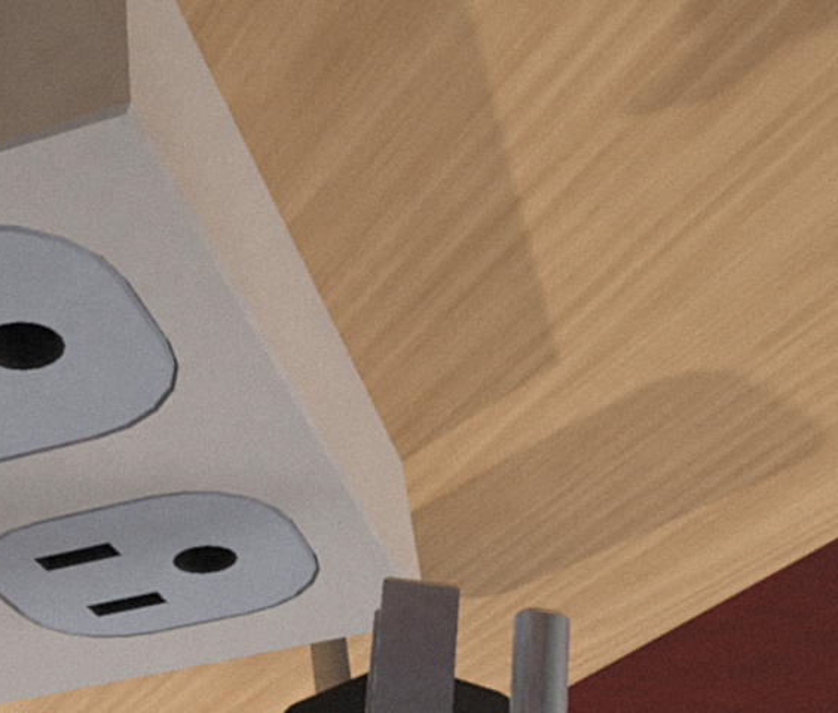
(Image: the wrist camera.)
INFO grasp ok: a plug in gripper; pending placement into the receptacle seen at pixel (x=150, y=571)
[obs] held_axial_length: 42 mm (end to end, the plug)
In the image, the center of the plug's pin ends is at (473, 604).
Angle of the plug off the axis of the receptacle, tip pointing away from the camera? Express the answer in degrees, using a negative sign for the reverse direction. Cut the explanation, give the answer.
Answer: -11
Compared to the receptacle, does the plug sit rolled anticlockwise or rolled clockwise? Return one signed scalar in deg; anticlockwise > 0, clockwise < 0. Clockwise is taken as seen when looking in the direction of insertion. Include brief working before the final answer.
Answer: Across its tip, its midline runs from (379, 593) to (569, 615)
Matched to the receptacle, that would run from (381, 599) to (570, 609)
So it's rolled about 17° clockwise
So: -17
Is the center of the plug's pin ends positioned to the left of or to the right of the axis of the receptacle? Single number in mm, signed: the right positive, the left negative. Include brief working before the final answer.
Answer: Tip at (473, 604), receptacle at (150, 571)
Gap along the axis ≈ 12.0 mm
Pushed straight in, it lands at (451, 484)
Its miss has a component of 308.2 px to the right
Scale that way ≈ 10.38 px/mm
Offset = 308.2 / 10.38 = 29.7 mm
So: 29.7
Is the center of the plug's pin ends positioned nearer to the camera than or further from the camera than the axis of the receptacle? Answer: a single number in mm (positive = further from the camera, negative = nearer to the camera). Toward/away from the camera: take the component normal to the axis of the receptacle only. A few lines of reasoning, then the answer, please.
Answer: Tip at (473, 604), receptacle at (150, 571)
Gap along the axis ≈ 12.0 mm
Pushed straight in, it lands at (451, 484)
Its miss has a component of 55.4 px nearer to the camera
Scale that way ≈ 4.64 px/mm
Offset = 55.4 / 4.64 = 11.9 mm
So: -11.9
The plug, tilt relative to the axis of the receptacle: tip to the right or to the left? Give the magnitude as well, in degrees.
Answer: 12 deg right
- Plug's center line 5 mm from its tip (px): (470, 662)
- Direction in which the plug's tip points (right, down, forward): [0.13, -0.92, 0.37]
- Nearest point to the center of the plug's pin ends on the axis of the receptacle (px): (155, 686)
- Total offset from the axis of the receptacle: 32.0 mm
